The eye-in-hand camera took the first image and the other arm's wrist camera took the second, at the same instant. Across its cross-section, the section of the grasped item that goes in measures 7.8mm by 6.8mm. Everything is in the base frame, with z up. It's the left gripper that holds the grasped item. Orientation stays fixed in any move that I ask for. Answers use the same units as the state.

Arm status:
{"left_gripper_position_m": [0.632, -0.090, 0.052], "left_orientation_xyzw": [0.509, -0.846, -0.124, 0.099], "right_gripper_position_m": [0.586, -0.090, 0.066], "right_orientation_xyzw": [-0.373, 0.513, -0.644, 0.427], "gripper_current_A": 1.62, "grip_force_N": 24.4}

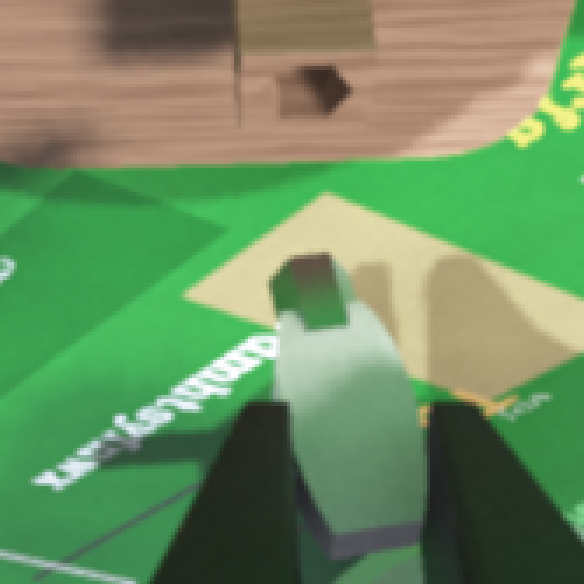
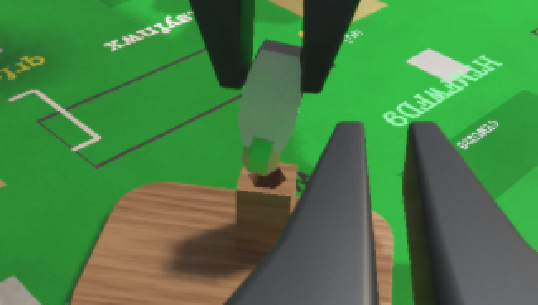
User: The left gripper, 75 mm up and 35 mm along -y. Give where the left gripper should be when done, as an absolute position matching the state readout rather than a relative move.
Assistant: [0.632, -0.125, 0.127]

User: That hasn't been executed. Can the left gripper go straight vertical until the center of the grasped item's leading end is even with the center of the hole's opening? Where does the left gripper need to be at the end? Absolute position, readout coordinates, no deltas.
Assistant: [0.632, -0.090, 0.040]
